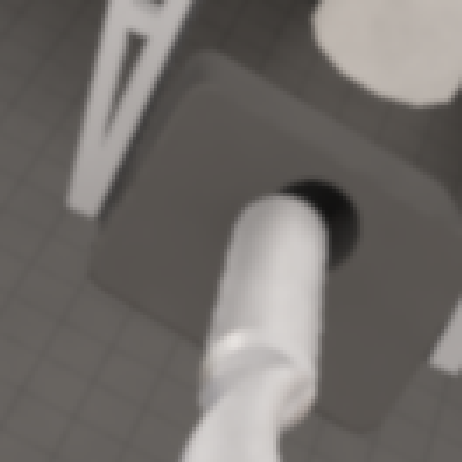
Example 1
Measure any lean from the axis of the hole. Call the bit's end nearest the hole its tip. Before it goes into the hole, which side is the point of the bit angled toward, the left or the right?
It's angled toward the right.
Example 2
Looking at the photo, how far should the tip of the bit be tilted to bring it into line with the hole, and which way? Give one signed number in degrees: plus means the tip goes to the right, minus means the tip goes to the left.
-5°
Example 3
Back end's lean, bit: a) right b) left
b
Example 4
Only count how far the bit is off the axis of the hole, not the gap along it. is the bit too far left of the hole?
yes
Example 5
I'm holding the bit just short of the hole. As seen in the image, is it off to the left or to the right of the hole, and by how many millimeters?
To the left, 5 mm
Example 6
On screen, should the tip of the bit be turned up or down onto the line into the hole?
down
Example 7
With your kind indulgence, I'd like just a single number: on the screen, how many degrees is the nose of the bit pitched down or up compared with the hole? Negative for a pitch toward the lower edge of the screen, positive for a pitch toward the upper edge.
+5°
